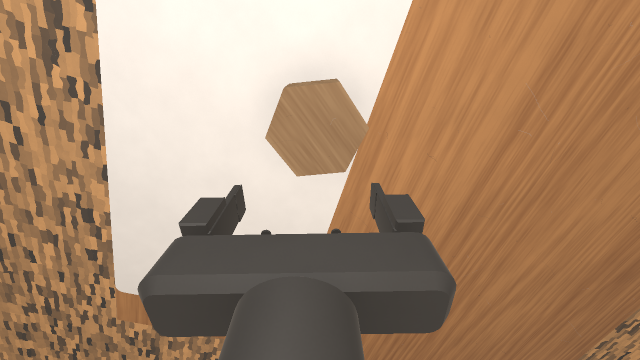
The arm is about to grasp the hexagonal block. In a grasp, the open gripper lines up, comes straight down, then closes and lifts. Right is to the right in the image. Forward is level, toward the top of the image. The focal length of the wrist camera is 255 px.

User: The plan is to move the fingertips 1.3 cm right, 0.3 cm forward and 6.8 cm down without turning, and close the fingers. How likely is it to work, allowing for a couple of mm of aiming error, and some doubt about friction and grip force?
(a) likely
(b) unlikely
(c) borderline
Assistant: c

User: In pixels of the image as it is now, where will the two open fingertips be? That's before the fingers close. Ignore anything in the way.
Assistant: [275, 159] and [370, 158]

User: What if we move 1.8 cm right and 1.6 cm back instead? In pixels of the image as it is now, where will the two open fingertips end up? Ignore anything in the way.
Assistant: [271, 215] and [392, 213]

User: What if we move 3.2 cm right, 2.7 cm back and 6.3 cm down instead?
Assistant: [296, 190] and [388, 188]

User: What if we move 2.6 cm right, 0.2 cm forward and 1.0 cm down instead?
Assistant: [281, 187] and [402, 185]

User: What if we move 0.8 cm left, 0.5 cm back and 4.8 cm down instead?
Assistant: [250, 176] and [351, 175]

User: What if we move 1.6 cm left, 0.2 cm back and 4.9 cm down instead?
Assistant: [240, 172] and [341, 170]

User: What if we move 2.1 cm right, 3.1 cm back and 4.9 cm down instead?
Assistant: [283, 201] and [380, 199]
